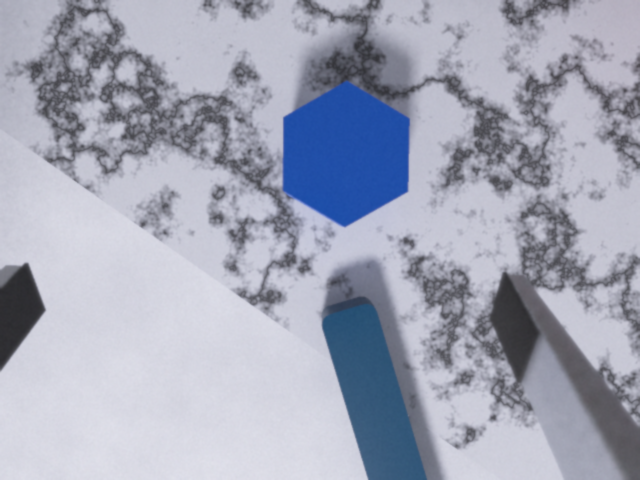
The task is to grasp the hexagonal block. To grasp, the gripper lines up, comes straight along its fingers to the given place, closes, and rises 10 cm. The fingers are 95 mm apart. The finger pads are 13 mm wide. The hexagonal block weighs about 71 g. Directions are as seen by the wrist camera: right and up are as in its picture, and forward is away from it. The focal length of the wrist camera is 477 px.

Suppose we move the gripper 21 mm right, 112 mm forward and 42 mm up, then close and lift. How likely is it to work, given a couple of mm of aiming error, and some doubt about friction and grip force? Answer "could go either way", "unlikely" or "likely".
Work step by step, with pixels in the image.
Open fingertips: [236, 167] and [450, 172]
Their height above the table: 14 mm
Way in: clear.
The fingers overlap it by 29 mm from their tips.
Width at the pads: 49 mm
Once gripped, the pads press on it head-on.
Weight: about 71 g
Center of mass: [343, 160]
The pads can hold that.
Answer: likely

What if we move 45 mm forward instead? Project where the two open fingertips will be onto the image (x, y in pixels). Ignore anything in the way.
[126, 272] and [440, 278]

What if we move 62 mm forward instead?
[146, 268] and [428, 274]

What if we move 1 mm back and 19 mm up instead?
[34, 194] and [498, 203]
